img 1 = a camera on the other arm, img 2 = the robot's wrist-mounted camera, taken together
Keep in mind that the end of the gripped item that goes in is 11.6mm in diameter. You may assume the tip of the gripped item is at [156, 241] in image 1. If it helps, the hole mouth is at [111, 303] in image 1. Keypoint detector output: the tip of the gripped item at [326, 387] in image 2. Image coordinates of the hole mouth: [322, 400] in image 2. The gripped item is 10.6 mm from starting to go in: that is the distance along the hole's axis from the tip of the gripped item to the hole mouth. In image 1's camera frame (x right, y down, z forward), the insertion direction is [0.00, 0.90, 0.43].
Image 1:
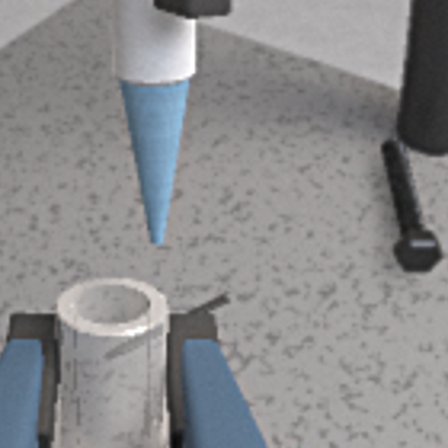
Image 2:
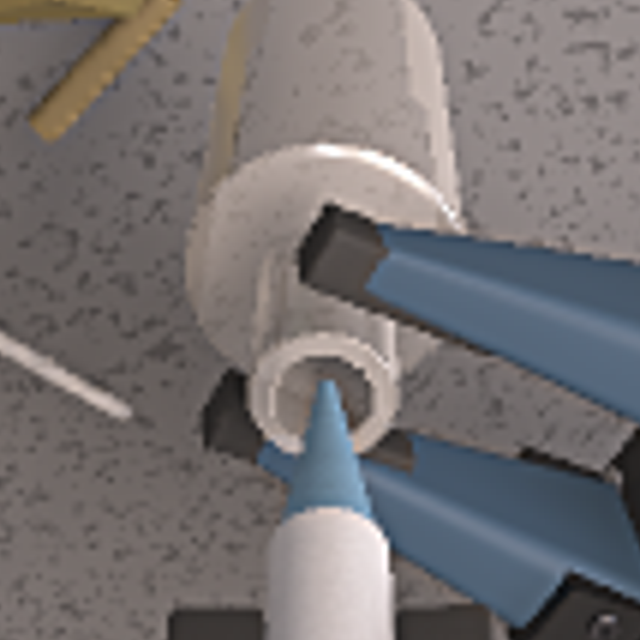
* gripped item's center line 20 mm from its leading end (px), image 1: [155, 136]
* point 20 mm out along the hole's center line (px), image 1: [110, 201]
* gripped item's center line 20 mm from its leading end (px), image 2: [327, 488]
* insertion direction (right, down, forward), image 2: [0.00, -0.58, 0.82]
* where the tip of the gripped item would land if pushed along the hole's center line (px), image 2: [327, 343]
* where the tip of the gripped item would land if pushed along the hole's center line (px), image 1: [155, 293]
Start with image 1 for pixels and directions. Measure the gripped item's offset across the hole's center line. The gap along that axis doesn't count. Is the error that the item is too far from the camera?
Yes
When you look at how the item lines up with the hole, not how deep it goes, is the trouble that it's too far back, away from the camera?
Yes
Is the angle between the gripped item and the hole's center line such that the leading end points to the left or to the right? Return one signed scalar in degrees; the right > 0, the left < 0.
+2
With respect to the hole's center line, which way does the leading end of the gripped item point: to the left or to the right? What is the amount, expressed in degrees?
2 degrees right
